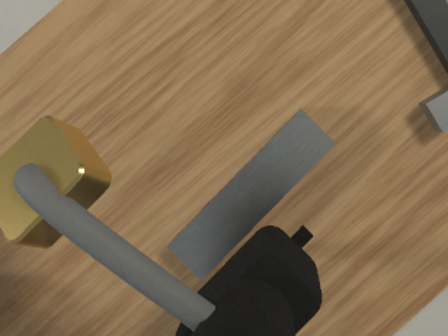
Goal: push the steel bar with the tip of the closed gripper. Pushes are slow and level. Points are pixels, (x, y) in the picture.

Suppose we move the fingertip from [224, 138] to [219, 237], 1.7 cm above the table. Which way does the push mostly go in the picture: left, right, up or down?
down

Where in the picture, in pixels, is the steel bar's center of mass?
[252, 192]

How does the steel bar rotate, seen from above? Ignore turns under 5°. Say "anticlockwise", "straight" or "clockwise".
anticlockwise
